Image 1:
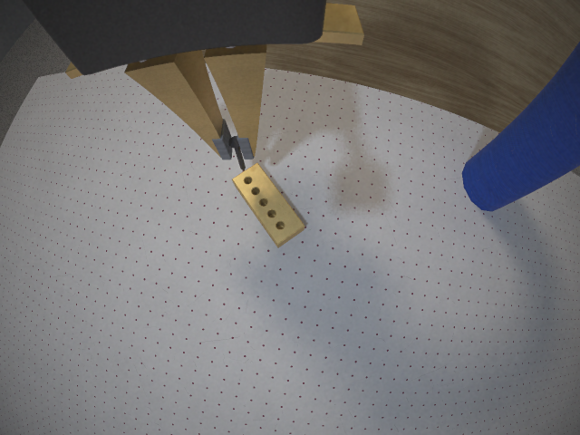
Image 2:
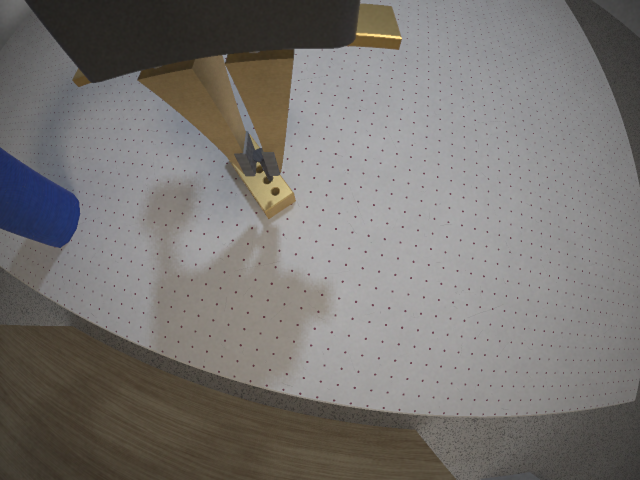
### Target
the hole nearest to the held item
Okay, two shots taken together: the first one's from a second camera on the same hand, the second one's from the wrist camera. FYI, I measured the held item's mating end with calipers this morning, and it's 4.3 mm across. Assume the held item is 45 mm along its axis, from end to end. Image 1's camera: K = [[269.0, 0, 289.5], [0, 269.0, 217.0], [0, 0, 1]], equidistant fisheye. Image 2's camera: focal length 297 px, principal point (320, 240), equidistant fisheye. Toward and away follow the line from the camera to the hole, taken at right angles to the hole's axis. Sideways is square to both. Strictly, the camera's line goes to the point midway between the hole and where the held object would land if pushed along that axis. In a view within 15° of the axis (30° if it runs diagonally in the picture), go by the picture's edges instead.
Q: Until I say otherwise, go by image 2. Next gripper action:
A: It's lined up and straight, so push it straight in.

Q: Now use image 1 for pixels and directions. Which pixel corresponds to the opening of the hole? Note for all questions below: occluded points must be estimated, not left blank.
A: (247, 180)

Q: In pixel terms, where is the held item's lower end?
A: (244, 170)

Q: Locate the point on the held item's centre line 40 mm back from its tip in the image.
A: (236, 145)

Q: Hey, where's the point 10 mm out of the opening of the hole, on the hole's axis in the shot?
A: (246, 175)

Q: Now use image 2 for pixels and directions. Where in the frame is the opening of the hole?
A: (275, 191)

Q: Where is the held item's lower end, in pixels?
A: (272, 181)

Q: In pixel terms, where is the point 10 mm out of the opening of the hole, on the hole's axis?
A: (273, 186)

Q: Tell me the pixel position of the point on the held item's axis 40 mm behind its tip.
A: (261, 158)

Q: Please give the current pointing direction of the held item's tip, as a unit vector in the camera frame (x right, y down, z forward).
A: [0.02, 0.19, 0.98]

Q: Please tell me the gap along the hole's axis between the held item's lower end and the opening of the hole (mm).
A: 20 mm

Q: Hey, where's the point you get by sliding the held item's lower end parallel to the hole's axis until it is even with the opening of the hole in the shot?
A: (275, 191)

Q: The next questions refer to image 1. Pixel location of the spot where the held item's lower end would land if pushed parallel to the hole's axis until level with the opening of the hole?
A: (247, 180)
